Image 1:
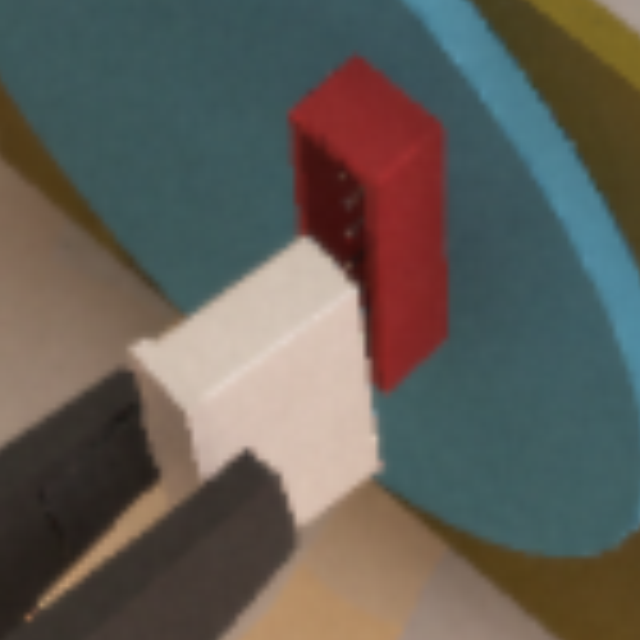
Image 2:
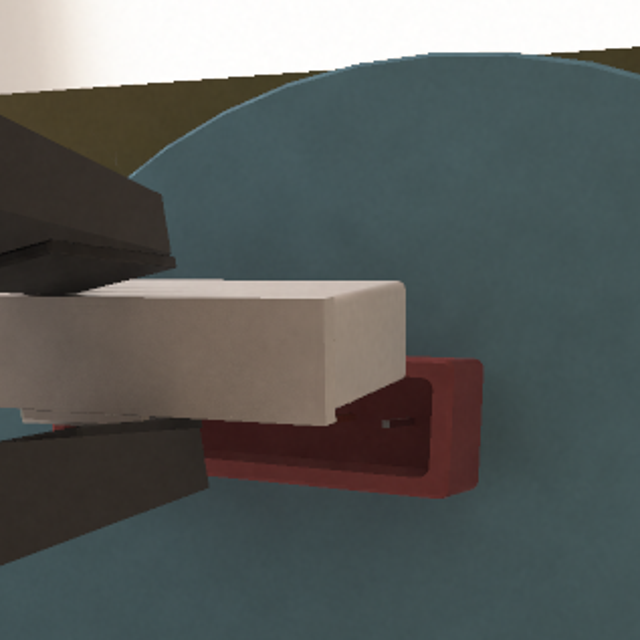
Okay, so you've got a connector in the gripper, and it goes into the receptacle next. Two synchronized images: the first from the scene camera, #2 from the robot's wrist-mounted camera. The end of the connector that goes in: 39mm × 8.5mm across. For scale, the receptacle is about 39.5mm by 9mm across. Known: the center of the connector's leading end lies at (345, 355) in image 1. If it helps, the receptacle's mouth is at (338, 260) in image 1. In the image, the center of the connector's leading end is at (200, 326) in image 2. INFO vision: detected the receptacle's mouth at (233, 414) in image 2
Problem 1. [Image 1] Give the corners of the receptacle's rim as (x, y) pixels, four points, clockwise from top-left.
(299, 129), (364, 184), (374, 380), (314, 329)
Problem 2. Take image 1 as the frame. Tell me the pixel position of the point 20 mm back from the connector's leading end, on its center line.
(189, 468)
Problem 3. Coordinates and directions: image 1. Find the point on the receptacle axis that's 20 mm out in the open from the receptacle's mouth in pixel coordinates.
(199, 383)
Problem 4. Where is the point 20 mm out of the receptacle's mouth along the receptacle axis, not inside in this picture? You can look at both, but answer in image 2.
(125, 423)
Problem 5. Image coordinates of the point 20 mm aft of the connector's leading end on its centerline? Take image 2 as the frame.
(86, 352)
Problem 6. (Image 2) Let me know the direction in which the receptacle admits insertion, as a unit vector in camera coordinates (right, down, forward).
[0.50, -0.02, 0.86]
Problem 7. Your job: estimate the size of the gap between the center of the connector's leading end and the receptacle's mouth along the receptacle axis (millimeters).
7 mm
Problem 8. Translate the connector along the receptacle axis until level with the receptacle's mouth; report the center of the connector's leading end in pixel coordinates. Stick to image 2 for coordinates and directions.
(236, 327)
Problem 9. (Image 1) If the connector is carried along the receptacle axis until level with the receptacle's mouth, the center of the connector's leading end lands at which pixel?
(396, 309)
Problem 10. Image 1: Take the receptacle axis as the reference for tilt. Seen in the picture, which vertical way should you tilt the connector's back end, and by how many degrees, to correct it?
Down, 6°
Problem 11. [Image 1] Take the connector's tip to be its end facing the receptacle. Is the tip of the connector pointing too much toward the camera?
Yes
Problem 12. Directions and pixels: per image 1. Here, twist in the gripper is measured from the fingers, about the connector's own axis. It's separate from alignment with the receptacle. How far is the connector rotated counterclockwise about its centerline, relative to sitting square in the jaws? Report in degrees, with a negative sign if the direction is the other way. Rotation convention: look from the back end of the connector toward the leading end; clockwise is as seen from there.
-12
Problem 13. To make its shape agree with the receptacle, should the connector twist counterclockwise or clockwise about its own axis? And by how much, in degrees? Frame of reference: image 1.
clockwise, 1 degree
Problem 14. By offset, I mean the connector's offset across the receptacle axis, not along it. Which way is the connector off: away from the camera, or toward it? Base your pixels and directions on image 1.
toward
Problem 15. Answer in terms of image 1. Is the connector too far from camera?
No
